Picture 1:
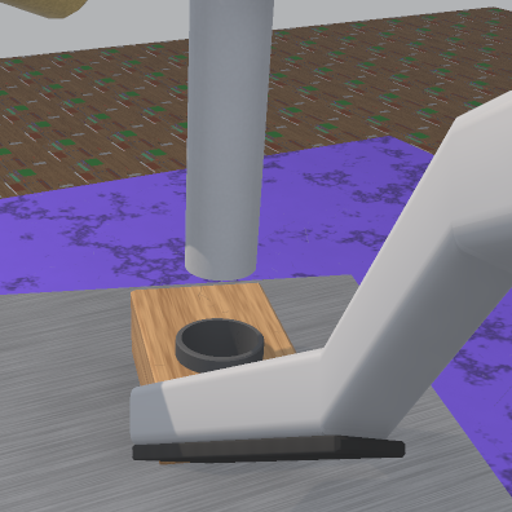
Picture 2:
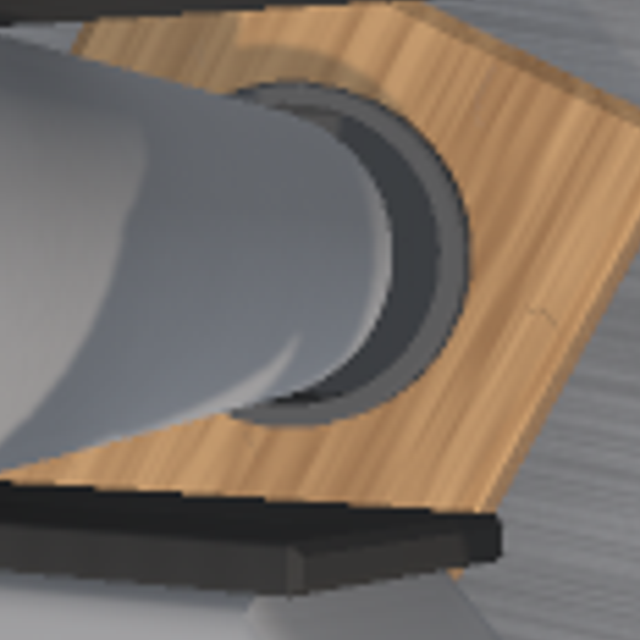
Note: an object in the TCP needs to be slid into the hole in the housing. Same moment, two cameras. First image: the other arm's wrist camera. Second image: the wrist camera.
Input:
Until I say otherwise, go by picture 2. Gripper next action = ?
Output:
Move the object 1.0 mm left. Then push it straight in.
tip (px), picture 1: [220, 265]
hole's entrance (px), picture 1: [220, 338]
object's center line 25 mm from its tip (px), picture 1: [224, 169]
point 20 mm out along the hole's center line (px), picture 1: [223, 270]
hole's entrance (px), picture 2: [286, 254]
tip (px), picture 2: [243, 253]
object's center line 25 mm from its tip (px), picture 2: [158, 253]
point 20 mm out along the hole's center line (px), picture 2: [232, 254]
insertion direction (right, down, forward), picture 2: [0.34, 0.00, 0.94]
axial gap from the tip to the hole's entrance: 21.5 mm
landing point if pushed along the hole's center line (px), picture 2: [300, 253]
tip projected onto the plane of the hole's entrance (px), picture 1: [217, 339]
